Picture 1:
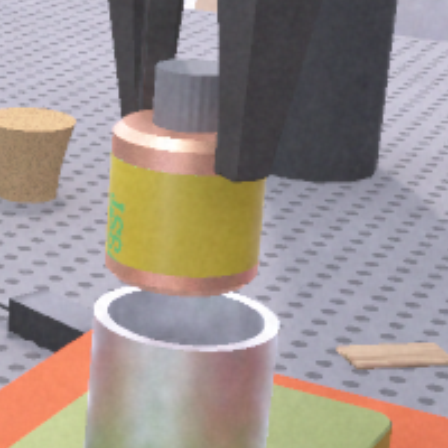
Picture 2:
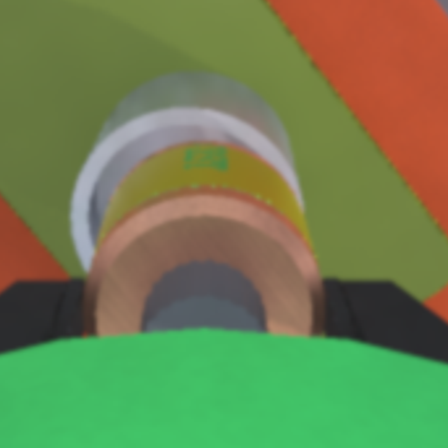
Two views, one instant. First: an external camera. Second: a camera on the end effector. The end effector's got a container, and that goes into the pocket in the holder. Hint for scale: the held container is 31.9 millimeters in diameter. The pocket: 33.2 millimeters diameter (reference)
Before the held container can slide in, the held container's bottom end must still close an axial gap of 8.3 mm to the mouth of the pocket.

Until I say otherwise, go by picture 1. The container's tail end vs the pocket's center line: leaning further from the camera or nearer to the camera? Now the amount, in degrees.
Further, 1°

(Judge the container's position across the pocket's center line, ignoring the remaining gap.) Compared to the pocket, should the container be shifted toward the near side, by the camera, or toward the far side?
Toward the near side, 2 mm.
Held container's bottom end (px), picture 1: [179, 274]
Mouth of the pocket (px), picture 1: [185, 315]
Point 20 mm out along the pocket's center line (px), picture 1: [194, 226]
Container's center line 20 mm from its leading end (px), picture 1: [186, 184]
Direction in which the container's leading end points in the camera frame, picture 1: [-0.02, 0.96, 0.29]
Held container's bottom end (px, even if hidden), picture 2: [204, 233]
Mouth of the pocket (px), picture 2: [187, 220]
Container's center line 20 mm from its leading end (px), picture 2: [204, 280]
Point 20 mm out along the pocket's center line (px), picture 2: [182, 263]
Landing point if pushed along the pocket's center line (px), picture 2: [205, 217]
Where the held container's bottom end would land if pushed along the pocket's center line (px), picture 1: [176, 310]
